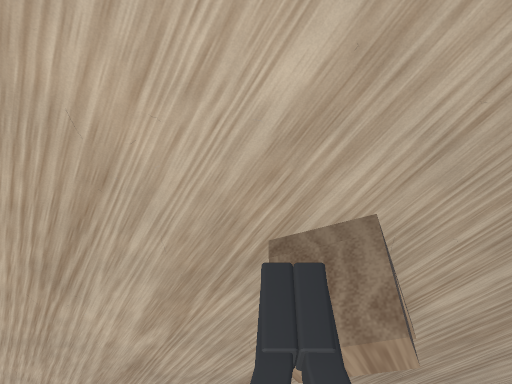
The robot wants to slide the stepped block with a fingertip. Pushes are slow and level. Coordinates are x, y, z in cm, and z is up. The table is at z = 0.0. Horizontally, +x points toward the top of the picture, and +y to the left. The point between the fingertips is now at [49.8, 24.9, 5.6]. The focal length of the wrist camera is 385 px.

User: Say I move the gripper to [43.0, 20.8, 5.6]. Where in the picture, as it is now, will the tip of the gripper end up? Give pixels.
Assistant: [374, 354]

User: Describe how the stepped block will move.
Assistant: It slides, and turns clockwise by about 15° (seen from above).

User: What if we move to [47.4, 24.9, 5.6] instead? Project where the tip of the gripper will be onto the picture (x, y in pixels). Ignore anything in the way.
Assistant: [287, 308]

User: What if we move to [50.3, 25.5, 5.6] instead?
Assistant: [276, 266]
